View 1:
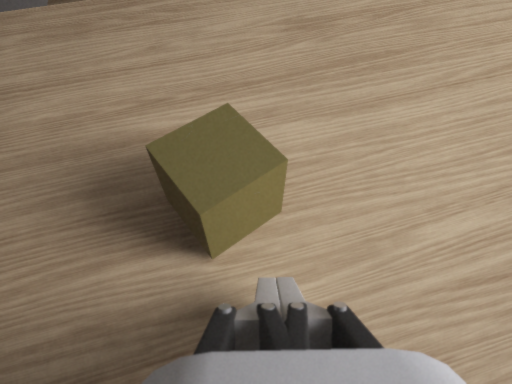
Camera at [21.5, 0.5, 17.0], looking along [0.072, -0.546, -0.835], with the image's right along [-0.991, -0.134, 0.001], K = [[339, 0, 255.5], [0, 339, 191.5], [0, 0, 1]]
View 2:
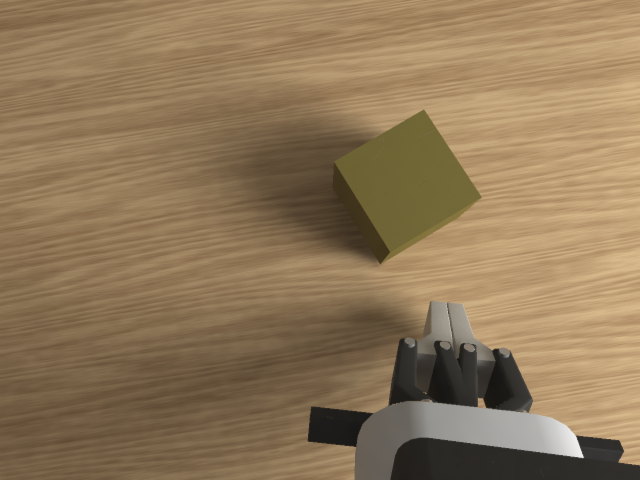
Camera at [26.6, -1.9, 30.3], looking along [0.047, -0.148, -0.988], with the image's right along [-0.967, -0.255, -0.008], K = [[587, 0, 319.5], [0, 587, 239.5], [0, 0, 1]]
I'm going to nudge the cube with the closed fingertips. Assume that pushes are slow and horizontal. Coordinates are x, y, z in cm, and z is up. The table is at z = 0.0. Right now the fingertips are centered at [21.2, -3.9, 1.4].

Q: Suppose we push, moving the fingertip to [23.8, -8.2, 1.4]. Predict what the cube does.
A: It slides along with almost no turn.

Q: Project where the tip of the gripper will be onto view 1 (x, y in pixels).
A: [234, 214]

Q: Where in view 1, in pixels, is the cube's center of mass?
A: [220, 181]

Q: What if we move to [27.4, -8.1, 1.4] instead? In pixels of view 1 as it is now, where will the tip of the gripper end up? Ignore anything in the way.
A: [166, 207]

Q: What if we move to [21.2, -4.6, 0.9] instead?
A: [276, 288]

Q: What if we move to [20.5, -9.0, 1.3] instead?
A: [297, 208]

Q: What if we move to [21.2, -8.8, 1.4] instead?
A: [284, 209]
